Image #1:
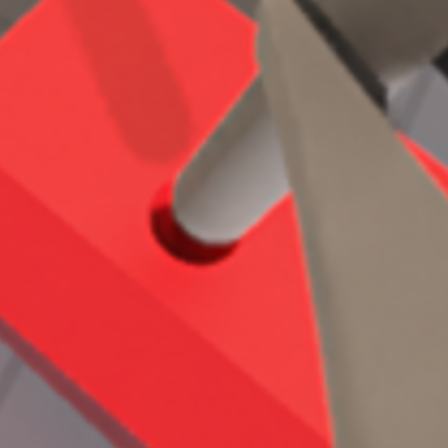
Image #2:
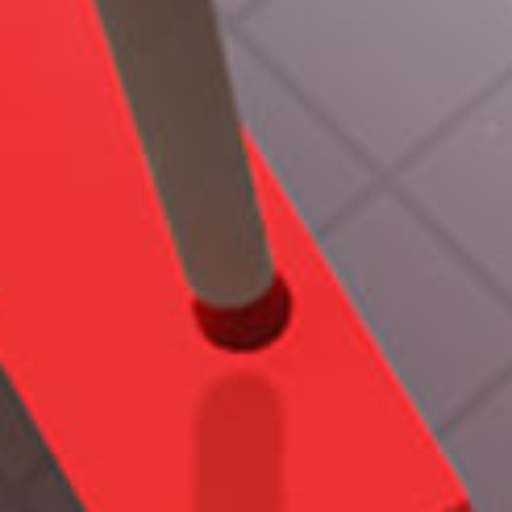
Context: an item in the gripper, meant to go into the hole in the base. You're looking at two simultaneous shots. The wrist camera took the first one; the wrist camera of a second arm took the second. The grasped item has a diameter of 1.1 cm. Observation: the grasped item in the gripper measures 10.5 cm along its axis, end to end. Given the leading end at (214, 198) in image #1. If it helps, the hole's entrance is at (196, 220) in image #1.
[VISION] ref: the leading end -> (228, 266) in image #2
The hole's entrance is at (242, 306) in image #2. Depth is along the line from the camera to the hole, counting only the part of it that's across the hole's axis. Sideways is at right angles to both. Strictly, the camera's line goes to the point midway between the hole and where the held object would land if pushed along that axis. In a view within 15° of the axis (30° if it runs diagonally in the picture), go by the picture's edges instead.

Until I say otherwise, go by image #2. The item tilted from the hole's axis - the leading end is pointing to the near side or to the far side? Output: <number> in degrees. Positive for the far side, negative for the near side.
-6

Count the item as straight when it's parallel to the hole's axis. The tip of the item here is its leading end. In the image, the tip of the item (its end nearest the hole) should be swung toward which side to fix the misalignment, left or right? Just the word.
right
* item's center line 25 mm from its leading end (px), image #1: (262, 147)
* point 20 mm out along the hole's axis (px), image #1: (228, 158)
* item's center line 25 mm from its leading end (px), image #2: (197, 157)
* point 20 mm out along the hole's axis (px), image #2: (209, 252)
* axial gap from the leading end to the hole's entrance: 11.0 mm
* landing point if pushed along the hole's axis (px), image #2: (245, 295)
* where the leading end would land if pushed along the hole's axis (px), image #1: (197, 231)

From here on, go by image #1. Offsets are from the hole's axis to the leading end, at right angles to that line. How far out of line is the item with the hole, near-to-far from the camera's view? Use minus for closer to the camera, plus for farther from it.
-1.3 mm
